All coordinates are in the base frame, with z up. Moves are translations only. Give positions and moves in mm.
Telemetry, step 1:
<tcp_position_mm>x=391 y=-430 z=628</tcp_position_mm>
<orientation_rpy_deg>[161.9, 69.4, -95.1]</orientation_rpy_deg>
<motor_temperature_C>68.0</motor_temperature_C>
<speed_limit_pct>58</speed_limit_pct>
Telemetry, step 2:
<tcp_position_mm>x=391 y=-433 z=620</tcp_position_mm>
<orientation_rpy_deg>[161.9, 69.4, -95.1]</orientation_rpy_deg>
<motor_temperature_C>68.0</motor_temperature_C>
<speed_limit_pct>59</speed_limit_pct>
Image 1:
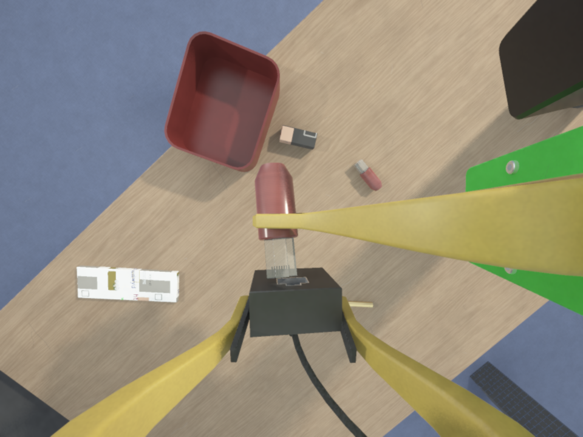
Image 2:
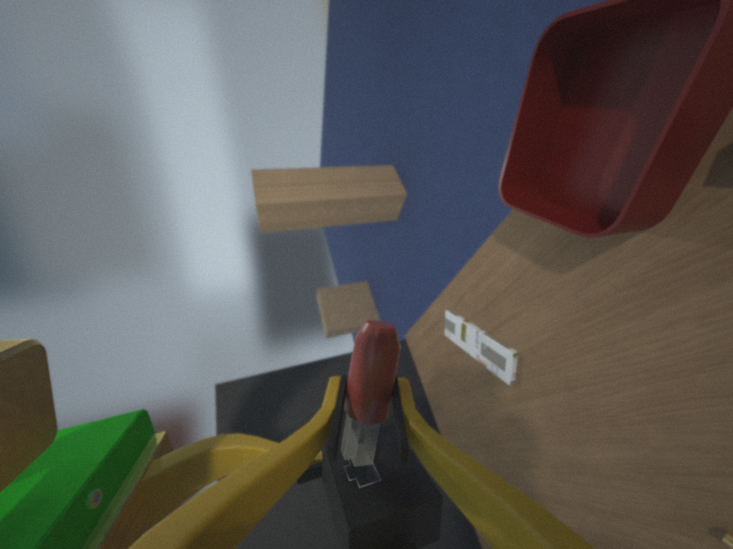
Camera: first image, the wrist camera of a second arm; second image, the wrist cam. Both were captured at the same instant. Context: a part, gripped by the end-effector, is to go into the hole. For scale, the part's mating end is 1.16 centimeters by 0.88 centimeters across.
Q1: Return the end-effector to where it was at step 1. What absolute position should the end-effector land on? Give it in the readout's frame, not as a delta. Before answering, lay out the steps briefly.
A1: Now at x=391 y=-433 z=620
Move by x=0 y=3 z=8
x: 391 + 0 = 391
y: -433 + 3 = -430
z: 620 + 8 = 628
Answer: x=391 y=-430 z=628
